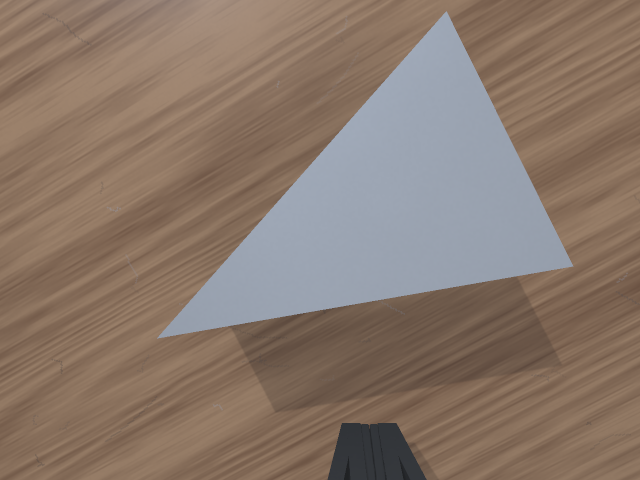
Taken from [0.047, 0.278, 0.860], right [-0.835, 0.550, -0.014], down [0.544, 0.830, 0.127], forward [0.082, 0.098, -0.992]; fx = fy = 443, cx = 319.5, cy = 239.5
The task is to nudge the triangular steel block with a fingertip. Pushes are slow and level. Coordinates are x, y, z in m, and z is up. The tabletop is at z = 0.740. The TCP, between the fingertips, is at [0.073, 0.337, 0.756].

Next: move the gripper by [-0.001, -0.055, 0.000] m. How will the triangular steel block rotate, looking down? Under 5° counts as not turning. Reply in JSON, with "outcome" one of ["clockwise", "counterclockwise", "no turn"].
{"outcome": "clockwise"}
